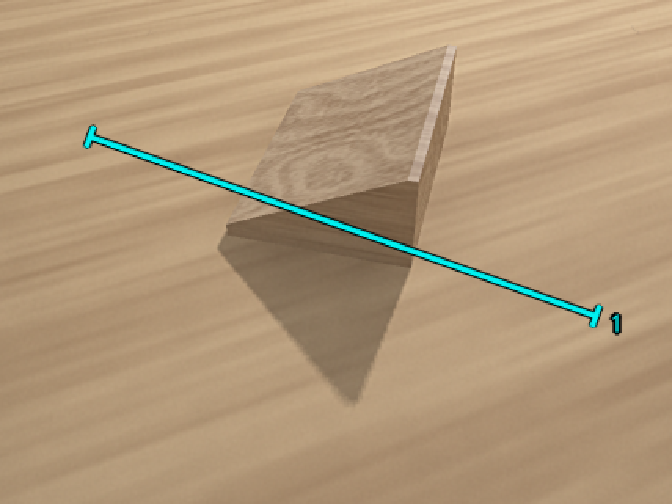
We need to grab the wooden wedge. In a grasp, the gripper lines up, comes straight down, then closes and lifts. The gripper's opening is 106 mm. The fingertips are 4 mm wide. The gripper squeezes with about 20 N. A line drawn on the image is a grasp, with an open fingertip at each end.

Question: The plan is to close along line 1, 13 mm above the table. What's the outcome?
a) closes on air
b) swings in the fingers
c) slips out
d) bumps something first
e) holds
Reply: a
